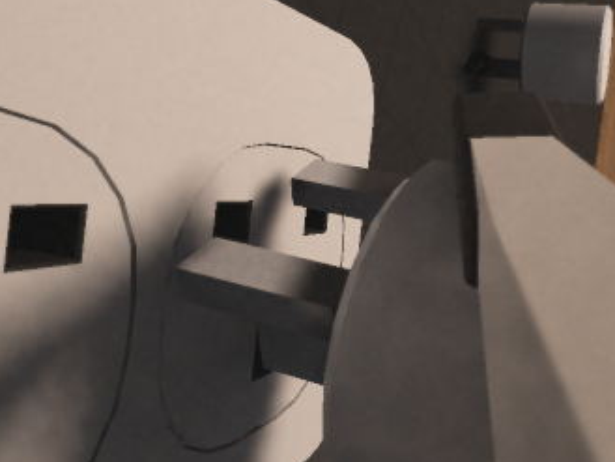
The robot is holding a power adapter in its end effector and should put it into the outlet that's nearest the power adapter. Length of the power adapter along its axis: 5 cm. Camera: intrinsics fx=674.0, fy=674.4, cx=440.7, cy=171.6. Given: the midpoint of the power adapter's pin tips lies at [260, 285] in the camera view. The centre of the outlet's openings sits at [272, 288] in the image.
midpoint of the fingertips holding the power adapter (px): [494, 293]
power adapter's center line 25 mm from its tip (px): [450, 333]
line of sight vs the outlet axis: 61 degrees
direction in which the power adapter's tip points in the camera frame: [-0.94, -0.17, 0.29]
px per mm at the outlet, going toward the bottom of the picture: 7.5
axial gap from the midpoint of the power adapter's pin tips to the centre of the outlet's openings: 2.5 mm
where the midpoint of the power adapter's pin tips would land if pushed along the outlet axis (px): [243, 281]
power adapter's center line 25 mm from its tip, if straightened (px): [452, 319]
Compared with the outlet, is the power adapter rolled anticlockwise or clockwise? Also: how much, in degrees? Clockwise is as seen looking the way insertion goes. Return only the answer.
anticlockwise, 26 degrees
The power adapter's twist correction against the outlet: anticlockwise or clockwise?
The twist correction is clockwise.
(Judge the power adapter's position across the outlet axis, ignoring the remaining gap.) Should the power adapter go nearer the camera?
No
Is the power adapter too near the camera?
Yes
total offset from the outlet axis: 7.5 mm
